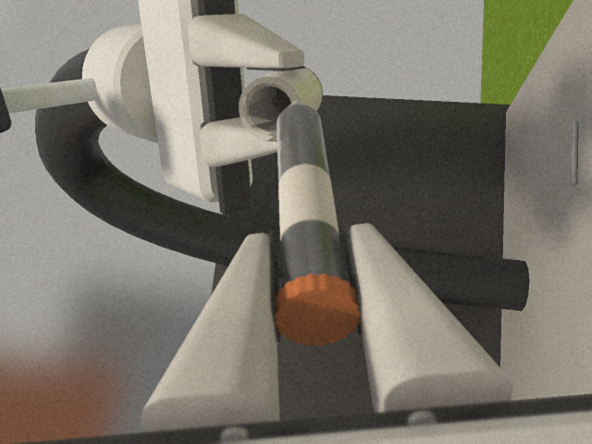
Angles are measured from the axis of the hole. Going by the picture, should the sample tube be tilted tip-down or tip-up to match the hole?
tip-down
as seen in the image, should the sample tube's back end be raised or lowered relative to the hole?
it should be raised.
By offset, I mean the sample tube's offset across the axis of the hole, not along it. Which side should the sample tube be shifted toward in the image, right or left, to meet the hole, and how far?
Left, 12.4 mm
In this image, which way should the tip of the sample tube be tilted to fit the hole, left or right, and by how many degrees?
Right, 14 degrees
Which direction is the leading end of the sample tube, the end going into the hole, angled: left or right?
left
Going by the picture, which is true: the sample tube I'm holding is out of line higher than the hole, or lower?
higher
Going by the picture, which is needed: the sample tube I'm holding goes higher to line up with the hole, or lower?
lower
